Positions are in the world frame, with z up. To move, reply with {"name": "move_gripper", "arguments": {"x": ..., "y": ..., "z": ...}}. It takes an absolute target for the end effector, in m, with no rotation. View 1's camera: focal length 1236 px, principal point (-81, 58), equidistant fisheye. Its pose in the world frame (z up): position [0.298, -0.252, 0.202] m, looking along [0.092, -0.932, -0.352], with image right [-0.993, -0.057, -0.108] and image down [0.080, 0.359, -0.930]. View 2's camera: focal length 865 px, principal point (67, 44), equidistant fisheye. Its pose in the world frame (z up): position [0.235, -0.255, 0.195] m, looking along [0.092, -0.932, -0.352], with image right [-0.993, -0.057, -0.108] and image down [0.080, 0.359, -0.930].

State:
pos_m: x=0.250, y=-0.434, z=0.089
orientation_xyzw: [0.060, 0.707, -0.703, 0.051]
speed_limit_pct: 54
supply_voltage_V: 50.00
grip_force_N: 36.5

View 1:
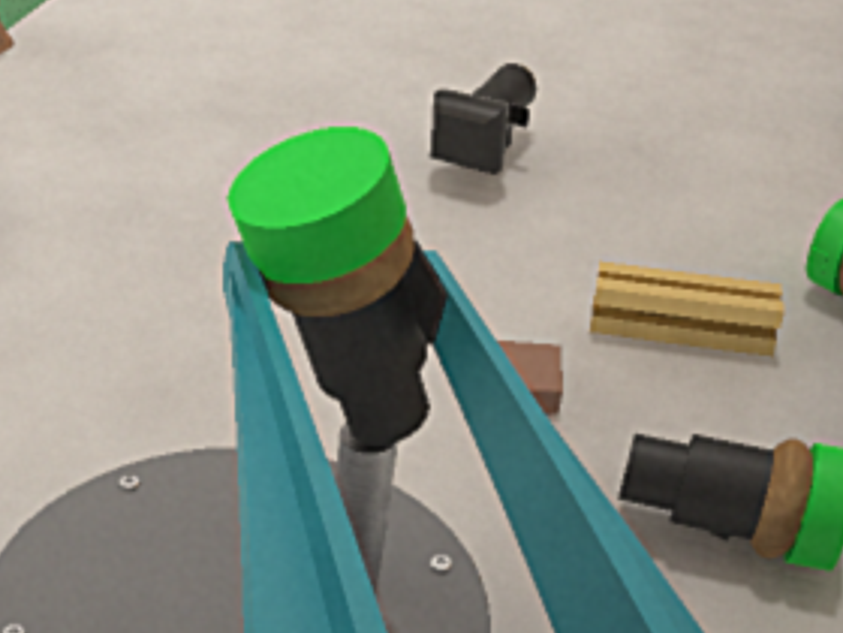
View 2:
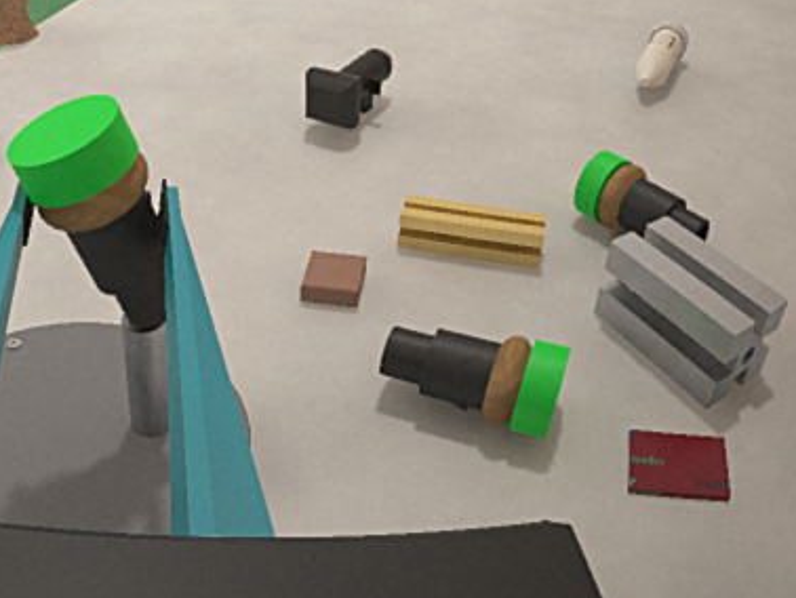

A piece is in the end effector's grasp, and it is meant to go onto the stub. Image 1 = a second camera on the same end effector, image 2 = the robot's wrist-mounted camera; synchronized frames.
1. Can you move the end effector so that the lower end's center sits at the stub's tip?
{"name": "move_gripper", "arguments": {"x": 0.254, "y": -0.434, "z": 0.085}}
